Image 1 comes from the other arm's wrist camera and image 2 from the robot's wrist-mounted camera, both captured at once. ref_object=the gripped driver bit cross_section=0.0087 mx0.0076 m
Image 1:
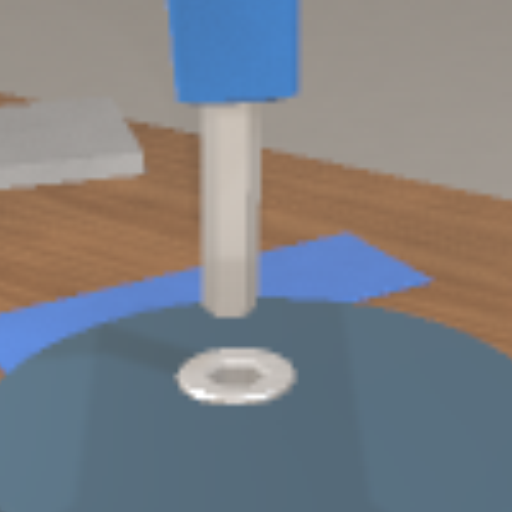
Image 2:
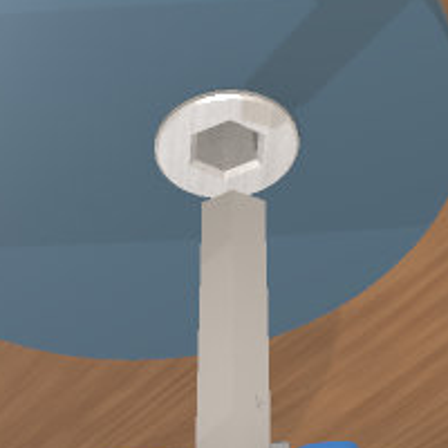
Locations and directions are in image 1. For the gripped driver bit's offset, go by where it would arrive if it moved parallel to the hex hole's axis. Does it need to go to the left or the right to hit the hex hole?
right

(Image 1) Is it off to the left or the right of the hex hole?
left

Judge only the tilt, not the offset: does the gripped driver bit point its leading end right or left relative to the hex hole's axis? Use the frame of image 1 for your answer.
left

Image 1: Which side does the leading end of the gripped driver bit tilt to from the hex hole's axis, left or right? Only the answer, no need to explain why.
left

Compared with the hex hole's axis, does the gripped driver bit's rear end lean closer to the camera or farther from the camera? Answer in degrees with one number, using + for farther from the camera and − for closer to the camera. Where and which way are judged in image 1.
-4.3
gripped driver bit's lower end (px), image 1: (229, 307)
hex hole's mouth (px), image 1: (236, 371)
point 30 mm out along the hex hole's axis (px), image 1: (231, 193)
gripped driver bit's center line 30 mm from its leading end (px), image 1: (232, 126)
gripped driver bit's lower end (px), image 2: (234, 209)
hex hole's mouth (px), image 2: (227, 150)
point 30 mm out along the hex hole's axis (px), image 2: (246, 338)
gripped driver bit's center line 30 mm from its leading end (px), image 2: (233, 426)
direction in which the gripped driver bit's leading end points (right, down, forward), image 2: [0.02, -0.69, 0.73]
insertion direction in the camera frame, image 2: [-0.06, -0.65, 0.75]
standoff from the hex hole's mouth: 11.2 mm
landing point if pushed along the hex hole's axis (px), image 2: (227, 146)
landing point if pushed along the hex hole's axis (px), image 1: (231, 371)

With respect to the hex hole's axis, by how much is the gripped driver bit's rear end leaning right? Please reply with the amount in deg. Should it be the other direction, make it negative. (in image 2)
-4.4

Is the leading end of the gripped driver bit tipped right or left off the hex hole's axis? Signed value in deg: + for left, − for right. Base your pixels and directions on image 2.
-4.4
